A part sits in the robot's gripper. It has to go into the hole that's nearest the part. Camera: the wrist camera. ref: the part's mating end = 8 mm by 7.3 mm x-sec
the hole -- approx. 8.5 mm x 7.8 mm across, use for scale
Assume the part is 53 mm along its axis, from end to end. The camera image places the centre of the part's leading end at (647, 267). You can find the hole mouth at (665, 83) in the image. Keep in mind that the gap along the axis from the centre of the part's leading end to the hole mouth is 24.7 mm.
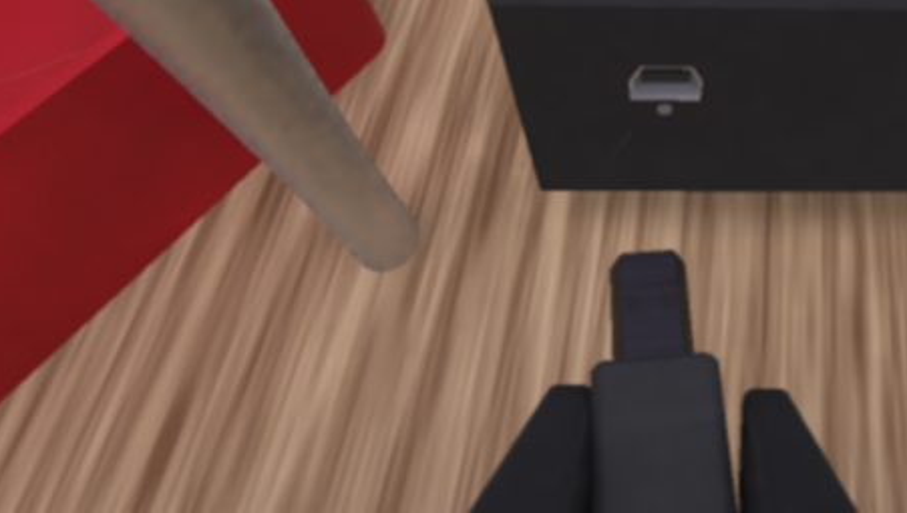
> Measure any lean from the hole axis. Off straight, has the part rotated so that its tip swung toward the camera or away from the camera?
Away from the camera

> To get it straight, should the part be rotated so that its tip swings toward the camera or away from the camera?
Toward the camera

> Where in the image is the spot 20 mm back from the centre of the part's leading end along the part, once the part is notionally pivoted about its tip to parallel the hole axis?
(645, 484)

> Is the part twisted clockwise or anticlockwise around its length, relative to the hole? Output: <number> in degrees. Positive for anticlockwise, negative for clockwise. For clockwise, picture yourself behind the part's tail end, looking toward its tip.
1

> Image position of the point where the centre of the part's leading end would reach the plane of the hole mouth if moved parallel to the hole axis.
(649, 66)

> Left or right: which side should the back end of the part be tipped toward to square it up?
Left

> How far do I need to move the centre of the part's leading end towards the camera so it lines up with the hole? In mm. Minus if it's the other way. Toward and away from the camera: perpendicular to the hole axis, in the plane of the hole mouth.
-4.4

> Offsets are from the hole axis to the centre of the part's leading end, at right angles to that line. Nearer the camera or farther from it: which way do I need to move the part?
Farther from it.
